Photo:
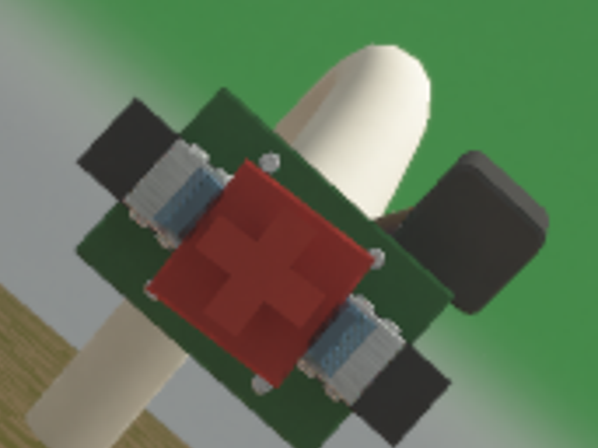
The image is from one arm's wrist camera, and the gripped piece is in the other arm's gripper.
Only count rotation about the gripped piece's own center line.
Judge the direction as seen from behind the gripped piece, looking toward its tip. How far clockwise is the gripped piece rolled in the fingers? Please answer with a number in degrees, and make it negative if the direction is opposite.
+5
